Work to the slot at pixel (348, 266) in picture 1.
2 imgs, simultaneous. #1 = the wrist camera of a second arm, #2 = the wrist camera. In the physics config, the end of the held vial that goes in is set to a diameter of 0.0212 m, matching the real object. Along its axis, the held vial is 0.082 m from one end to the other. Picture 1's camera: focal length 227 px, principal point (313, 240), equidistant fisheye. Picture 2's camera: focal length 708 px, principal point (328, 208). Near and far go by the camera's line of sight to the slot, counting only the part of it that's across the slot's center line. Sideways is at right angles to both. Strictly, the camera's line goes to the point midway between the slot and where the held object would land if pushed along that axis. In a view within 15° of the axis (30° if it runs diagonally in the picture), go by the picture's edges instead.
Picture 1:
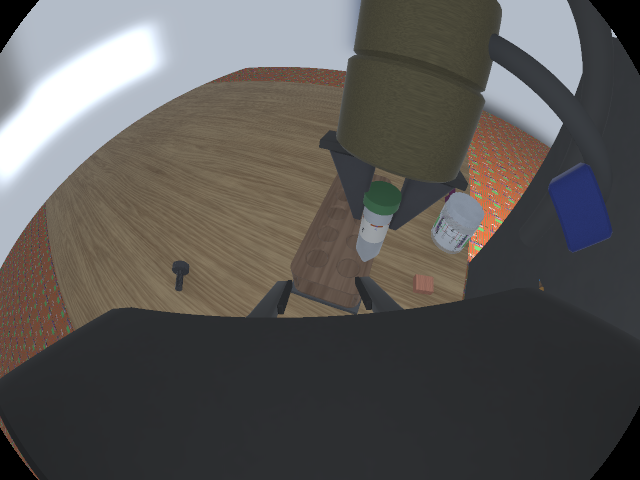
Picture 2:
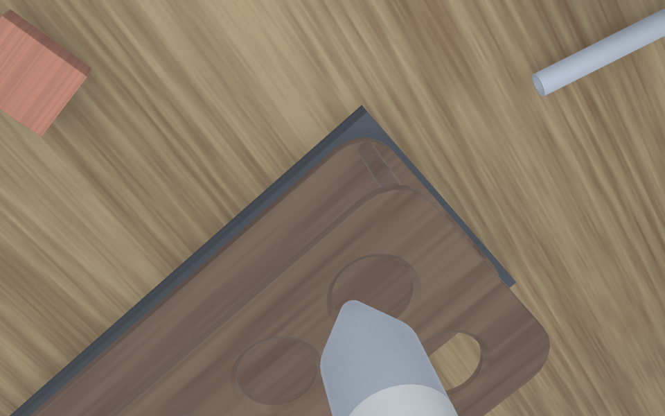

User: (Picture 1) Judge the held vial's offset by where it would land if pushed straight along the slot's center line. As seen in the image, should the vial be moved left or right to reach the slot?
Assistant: Left
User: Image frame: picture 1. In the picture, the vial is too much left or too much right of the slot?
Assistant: Too much right
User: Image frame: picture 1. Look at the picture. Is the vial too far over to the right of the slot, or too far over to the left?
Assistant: right
